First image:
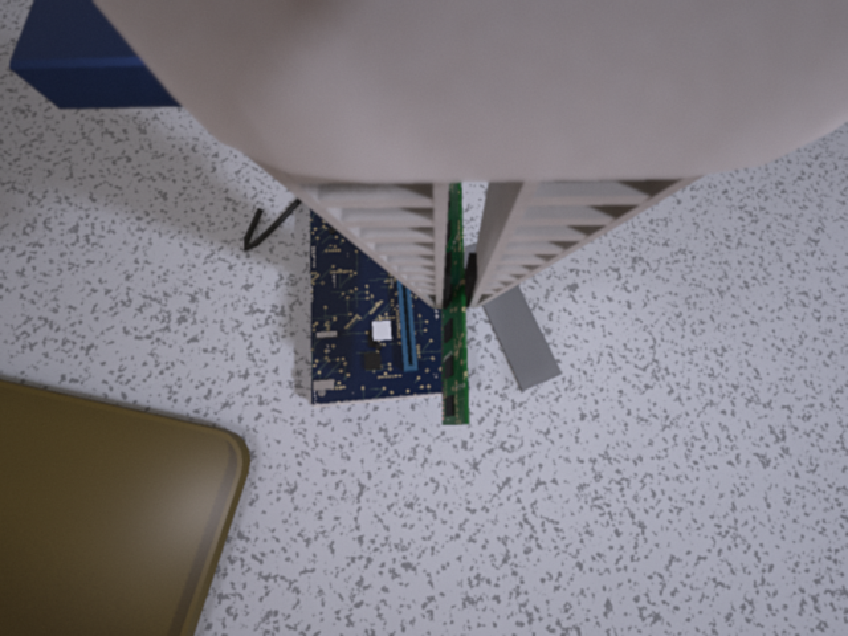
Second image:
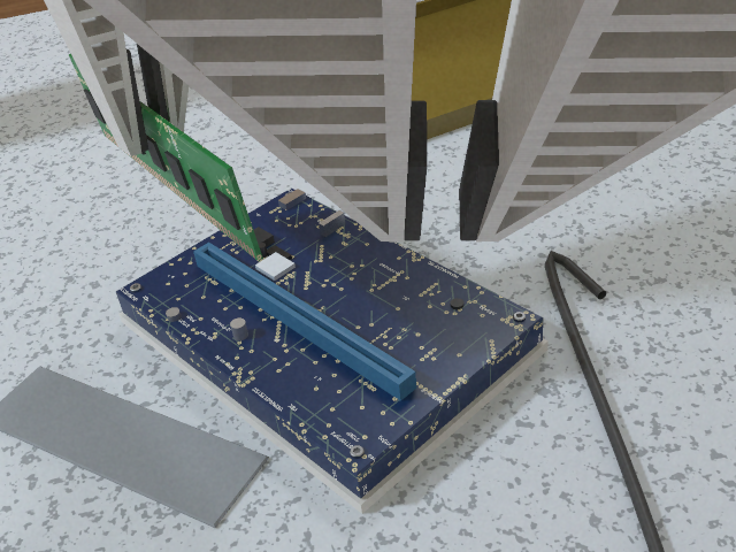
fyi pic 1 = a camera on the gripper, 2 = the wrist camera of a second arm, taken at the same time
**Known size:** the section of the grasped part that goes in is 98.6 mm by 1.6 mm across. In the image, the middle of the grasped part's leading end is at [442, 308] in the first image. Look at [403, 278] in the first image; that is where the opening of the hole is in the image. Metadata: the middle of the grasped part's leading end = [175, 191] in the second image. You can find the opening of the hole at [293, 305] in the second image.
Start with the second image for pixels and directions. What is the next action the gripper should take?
Swing the grasped part's top 5° to the right and 4° away from the viewer, pivoting on its leading end. Turn it 6° anticlockwise, as seen from its top. Shift the grasped part 28.3 mm to the right and 20.4 mm toward the viewer. Then guide it straight in.

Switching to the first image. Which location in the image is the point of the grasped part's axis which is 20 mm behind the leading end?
[453, 291]

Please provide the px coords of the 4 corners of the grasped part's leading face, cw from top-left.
[439, 215], [443, 215], [445, 418], [441, 418]

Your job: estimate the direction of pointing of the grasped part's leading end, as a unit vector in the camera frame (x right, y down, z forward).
[-0.18, 0.29, 0.94]

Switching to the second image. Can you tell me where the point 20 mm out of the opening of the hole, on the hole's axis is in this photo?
[283, 257]

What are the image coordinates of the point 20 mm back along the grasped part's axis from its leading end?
[154, 139]

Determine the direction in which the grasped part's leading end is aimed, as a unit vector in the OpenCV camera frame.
[0.16, 0.71, 0.68]

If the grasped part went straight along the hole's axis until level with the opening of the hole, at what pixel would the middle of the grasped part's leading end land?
[202, 288]

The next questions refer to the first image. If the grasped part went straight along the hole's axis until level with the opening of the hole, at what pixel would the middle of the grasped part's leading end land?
[433, 330]
